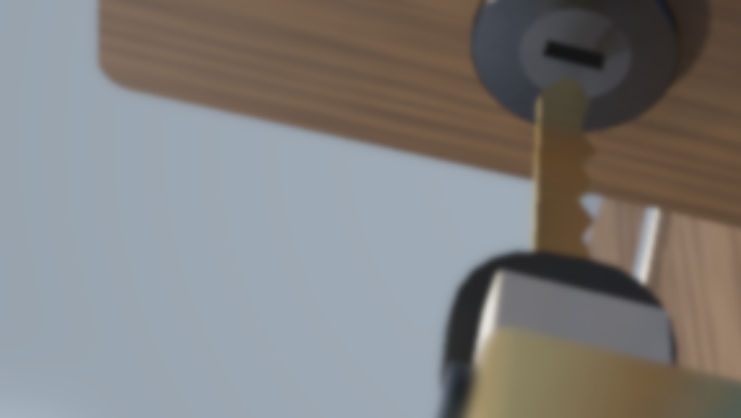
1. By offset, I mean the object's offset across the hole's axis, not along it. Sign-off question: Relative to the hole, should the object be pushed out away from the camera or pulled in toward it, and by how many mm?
In toward the camera, 2.5 mm
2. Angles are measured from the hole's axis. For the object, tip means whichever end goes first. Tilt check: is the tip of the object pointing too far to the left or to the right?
left
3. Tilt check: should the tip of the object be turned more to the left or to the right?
right
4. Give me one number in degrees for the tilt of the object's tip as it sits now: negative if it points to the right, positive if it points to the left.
+2°
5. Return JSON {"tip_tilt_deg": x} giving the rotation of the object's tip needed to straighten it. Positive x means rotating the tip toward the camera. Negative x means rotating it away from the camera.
{"tip_tilt_deg": -7}
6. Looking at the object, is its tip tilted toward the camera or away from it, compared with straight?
toward
